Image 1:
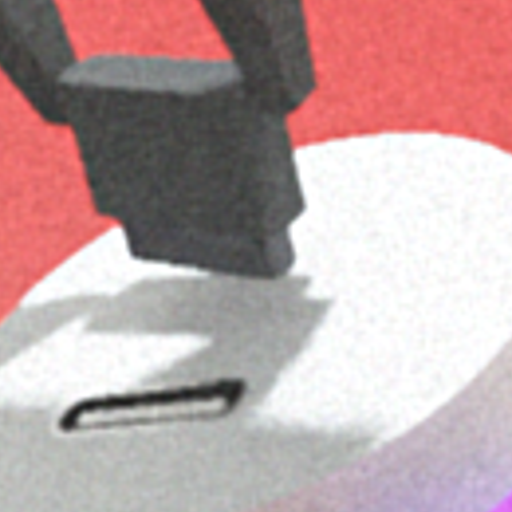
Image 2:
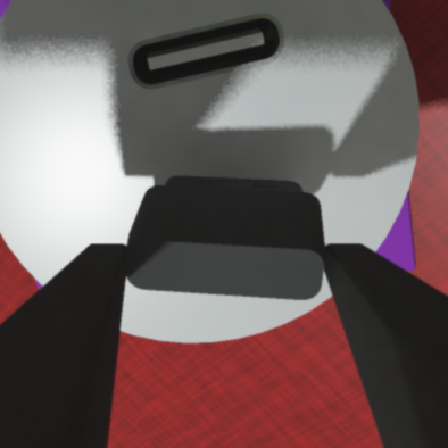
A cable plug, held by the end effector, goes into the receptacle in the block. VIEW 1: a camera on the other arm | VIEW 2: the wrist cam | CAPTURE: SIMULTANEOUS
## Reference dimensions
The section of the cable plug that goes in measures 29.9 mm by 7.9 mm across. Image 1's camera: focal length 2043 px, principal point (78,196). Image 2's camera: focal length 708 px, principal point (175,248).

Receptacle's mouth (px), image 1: (147,407)
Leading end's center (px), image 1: (211,258)
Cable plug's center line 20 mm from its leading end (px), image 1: (180,140)
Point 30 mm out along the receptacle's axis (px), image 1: (57,234)
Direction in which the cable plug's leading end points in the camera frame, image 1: [0.26, 0.87, 0.41]
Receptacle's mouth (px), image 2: (205,51)
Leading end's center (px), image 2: (233,194)
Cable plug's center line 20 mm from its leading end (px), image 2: (226,239)
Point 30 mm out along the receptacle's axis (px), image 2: (212,78)
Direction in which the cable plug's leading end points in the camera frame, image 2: [0.13, -0.50, 0.86]
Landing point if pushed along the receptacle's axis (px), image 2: (231,187)
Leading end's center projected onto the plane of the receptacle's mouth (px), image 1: (223,283)
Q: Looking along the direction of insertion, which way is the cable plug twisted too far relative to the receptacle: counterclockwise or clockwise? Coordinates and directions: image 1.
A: clockwise
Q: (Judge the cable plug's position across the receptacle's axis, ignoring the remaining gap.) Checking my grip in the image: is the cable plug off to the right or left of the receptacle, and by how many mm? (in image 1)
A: Right, 18 mm
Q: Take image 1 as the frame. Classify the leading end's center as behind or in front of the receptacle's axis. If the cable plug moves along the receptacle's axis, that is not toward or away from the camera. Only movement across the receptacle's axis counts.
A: Behind
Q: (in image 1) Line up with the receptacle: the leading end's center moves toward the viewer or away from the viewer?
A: Toward
